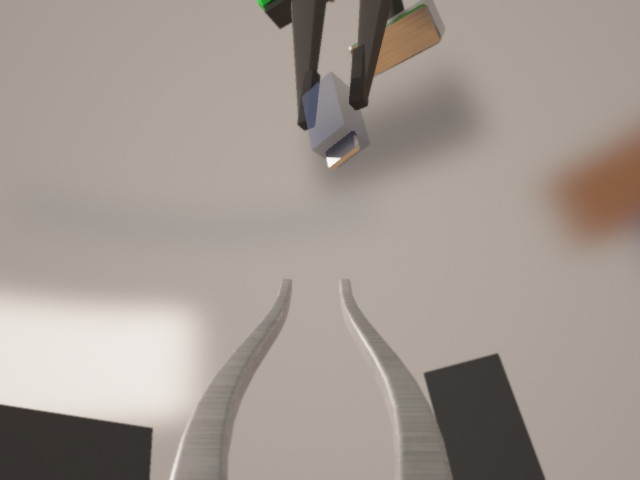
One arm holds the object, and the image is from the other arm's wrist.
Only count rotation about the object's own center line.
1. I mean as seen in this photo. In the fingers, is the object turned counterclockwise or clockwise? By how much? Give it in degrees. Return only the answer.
Counterclockwise, 8°
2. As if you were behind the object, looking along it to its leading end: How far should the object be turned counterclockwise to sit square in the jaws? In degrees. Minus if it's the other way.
8
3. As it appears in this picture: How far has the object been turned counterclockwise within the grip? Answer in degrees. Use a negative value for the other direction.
8
